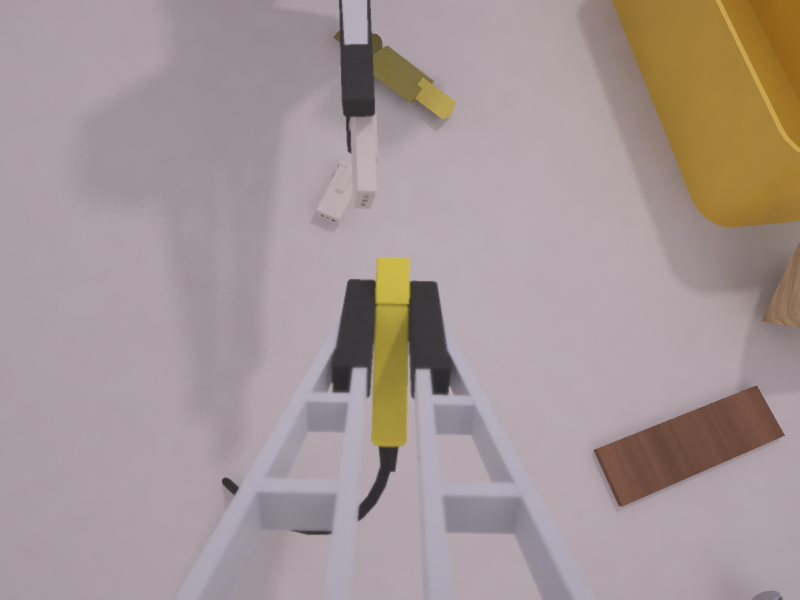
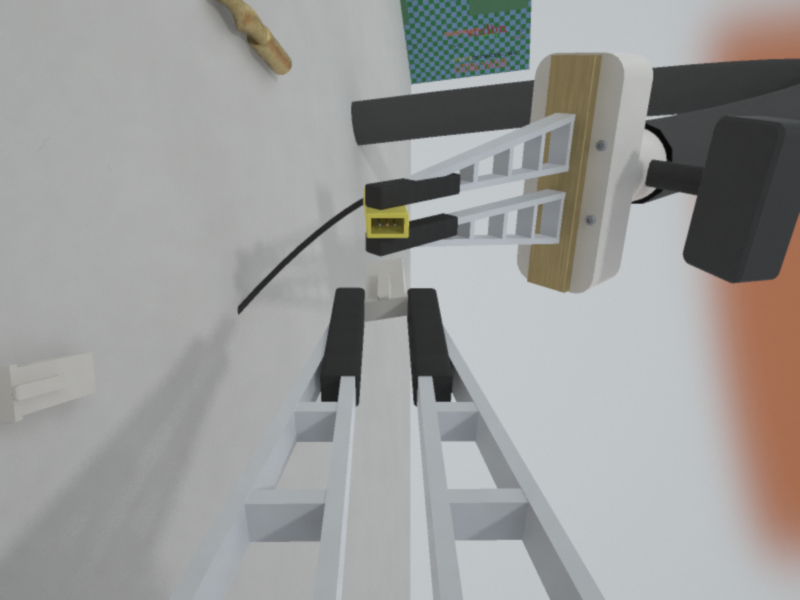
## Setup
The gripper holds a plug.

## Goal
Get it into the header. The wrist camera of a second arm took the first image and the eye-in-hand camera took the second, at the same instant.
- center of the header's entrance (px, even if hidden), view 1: (392, 264)
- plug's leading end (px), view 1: (364, 200)
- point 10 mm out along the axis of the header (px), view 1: (393, 228)
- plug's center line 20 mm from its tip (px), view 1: (362, 135)
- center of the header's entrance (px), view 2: (387, 226)
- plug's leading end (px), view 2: (385, 267)
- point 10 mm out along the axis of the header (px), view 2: (389, 234)
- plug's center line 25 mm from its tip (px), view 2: (386, 305)
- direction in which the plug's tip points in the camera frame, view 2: [-0.03, -0.44, 0.90]
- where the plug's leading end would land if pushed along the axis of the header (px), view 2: (382, 249)
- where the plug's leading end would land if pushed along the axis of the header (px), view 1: (362, 265)

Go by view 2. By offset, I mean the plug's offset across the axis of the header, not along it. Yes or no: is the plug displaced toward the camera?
No

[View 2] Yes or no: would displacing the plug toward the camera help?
Yes

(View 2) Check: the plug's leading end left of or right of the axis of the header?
left

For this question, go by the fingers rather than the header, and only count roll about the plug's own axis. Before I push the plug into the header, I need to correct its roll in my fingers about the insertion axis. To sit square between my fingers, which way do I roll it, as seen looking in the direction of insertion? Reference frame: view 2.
Clockwise

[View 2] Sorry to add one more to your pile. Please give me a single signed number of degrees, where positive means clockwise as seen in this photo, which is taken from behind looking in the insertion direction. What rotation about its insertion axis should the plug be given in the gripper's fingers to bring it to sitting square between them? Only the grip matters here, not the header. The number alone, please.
10

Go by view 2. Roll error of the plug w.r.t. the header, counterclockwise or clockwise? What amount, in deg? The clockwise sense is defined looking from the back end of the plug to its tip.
counterclockwise, 10°

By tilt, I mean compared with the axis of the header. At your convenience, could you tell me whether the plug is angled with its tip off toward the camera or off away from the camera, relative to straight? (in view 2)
Toward

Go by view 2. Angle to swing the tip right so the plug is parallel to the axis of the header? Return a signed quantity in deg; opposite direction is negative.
-4

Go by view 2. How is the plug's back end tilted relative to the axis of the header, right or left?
left

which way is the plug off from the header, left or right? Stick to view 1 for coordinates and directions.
left
